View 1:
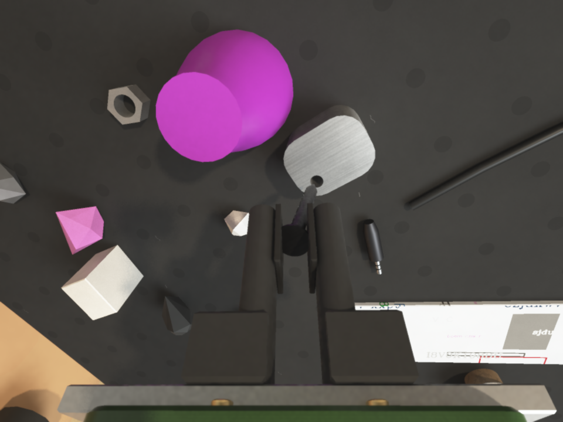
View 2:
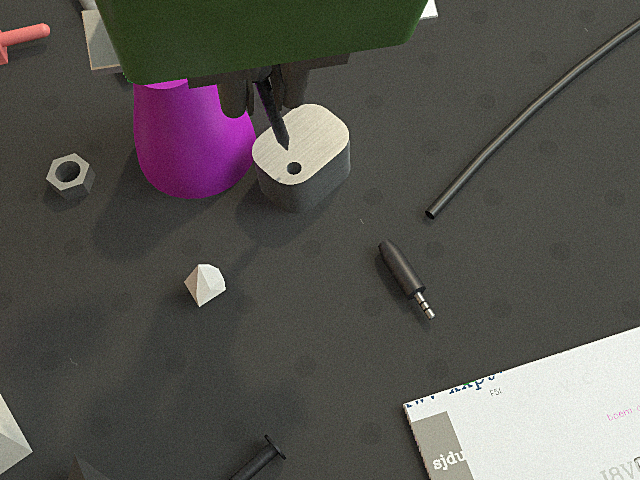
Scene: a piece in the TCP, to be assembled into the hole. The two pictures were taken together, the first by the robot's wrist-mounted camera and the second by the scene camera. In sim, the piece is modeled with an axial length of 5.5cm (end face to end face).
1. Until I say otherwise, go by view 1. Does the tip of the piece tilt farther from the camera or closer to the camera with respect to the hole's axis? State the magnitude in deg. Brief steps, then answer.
If it were straight, the piece would be seen about 24° from end-on
It's seen about 22° from end-on
Its back end leans 24 - 22 = 2° closer to the camera, so its tip points farther from the camera
Answer: Farther, 2 degrees
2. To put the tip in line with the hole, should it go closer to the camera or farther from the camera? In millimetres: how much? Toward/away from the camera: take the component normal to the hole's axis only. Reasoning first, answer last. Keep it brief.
View 1: tip at (313, 184), hole at (316, 181)
View 2: tip at (287, 149), hole at (294, 168)
Let g be the gap along the axis, d the offset away from view 1's camera, and s the offset to the right in view 1
s ≈ -1.6 mm
In view 1 it looks 1.7 mm out along the axis: 0.4 g + 0.92 d + 0.01 s = 1.7
In view 2 it looks 8.6 mm out along the axis: 0.55 g - 0.83 d + 0.04 s = 8.6
Solving: g = 11.2 mm, d = -3.0 mm
Answer: Farther, 3.0 mm
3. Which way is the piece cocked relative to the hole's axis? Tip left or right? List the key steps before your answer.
Tip at (313, 184)
50 mm back along its center line: (295, 233)
If it were straight, that would be at (310, 240)
The difference has a component of 15.6 px left
At about 2.72 px/mm, that's 15.6 / 2.72 = 5.7 mm
Its back end leans asin(5.7 / 50) = 7° that way, so its tip points right
Answer: Right
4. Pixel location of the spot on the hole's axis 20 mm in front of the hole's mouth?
(316, 197)
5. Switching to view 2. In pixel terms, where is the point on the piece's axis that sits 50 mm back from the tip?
(260, 77)
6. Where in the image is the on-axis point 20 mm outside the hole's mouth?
(290, 143)
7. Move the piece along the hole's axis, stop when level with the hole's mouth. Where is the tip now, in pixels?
(289, 163)
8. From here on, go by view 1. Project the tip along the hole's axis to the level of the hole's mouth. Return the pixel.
(314, 176)
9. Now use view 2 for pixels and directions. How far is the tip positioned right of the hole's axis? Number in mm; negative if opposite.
-1.7
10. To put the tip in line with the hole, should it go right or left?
Right
